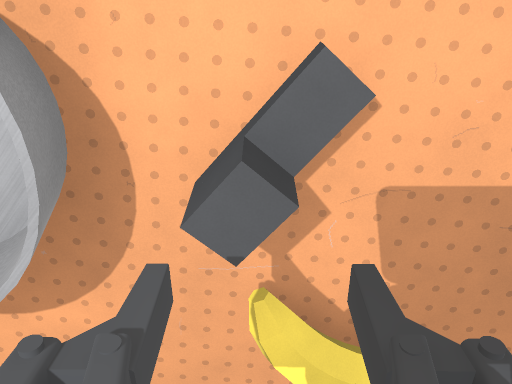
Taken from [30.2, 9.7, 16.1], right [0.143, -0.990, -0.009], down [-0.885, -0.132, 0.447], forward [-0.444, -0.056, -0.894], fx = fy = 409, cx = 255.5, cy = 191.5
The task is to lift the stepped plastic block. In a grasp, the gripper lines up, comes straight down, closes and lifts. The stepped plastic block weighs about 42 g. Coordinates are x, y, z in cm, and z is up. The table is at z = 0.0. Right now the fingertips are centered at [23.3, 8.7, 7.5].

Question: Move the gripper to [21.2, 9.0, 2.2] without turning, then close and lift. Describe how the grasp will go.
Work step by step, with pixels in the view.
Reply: Open fingertips: [185, 238] and [302, 238]
Their height above the table: 2.2 cm
Way in: clear.
The fingers overlap it by 1.6 cm from their tips.
They meet a corner or a slope.
That's too steep for friction to hold.
Answer: It slips out as the fingers close.

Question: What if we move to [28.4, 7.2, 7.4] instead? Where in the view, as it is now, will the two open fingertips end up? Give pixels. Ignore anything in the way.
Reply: [252, 100] and [474, 99]

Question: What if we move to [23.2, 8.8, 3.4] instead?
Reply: [191, 209] and [323, 209]
